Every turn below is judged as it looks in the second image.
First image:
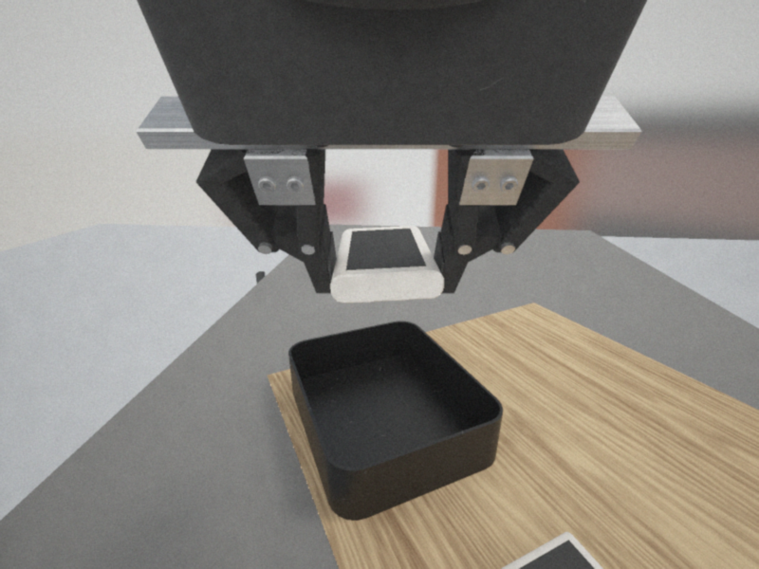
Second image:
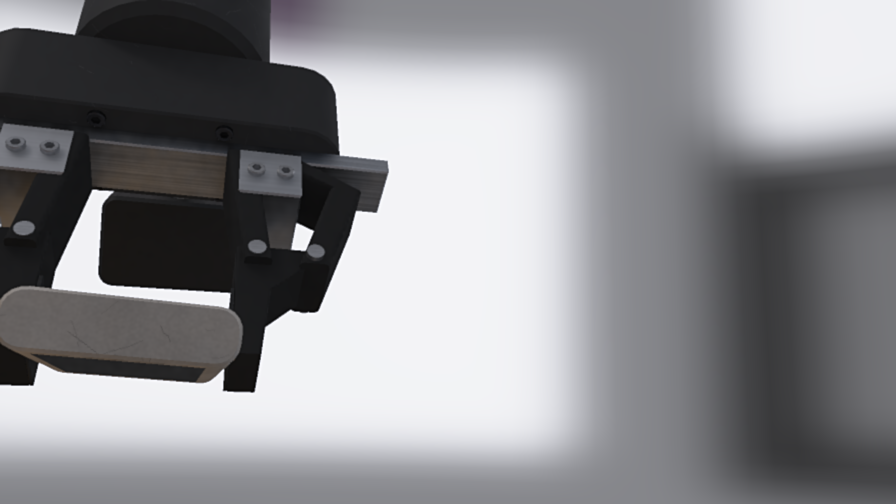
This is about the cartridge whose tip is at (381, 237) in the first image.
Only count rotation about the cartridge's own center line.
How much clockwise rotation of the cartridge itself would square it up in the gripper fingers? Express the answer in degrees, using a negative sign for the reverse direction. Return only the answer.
-3
